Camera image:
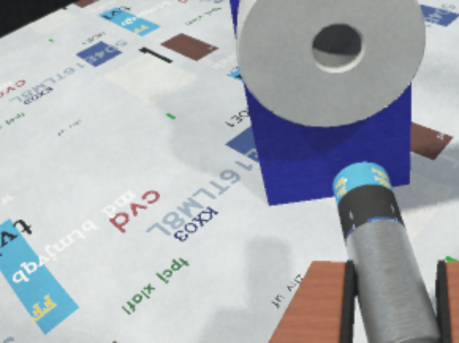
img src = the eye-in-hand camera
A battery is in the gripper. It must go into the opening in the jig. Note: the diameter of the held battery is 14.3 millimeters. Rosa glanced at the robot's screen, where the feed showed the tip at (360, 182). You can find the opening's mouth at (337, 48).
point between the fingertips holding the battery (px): (395, 273)
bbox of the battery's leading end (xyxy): [332, 161, 387, 202]
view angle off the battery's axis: 44.1°
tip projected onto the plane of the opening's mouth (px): (335, 92)

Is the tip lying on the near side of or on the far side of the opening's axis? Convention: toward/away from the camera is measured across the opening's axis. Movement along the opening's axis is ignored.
far side

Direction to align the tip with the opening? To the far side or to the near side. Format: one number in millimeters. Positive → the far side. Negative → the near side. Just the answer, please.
-15.3

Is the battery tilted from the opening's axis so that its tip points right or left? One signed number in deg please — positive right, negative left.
0.6
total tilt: 0.7°
